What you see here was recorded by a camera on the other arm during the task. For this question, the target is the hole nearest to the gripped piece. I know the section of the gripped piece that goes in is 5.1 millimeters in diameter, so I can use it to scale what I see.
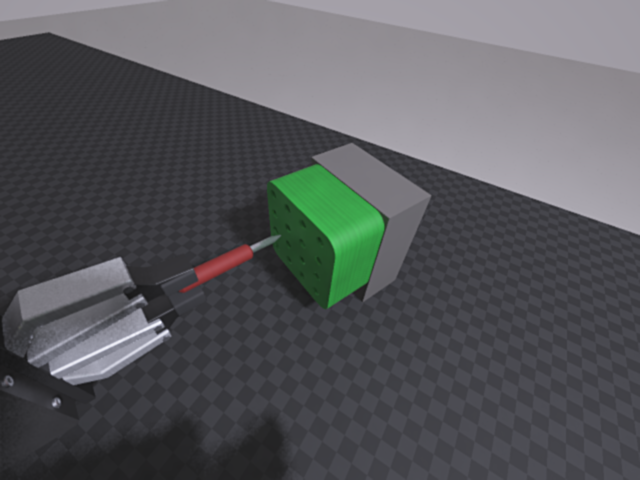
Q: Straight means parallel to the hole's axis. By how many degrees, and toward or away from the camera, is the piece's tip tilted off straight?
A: 11 degrees, away from the camera.
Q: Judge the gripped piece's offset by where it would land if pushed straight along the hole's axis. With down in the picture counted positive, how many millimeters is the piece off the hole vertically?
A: 3 mm
